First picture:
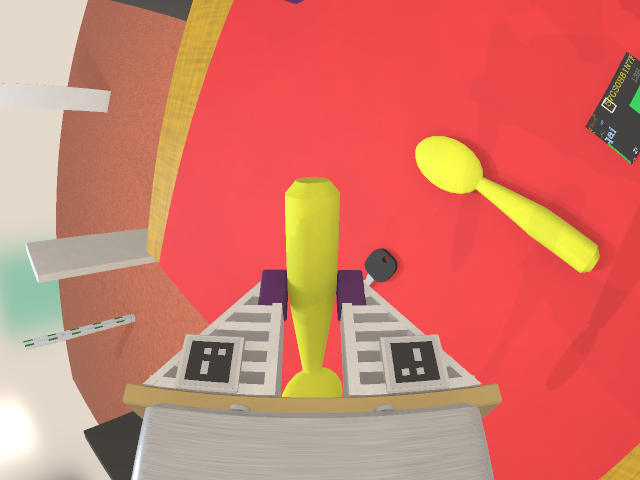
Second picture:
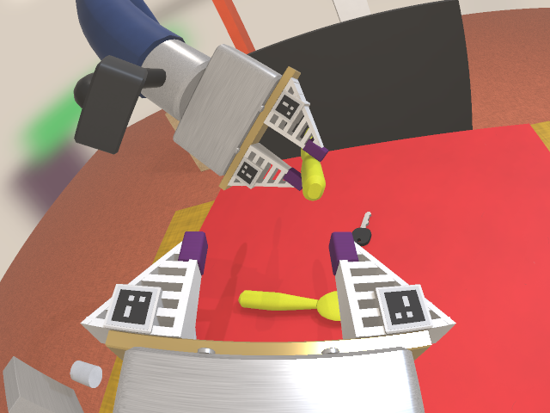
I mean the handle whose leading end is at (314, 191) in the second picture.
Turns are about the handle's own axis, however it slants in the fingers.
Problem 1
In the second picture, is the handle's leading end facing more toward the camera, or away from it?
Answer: toward

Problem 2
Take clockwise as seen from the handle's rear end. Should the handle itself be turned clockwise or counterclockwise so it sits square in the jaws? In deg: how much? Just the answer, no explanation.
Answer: counterclockwise, 16 deg

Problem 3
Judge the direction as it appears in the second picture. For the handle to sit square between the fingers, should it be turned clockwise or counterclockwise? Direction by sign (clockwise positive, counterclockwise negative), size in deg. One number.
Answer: 16

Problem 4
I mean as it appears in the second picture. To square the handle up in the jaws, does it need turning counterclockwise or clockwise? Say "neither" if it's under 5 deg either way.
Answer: clockwise
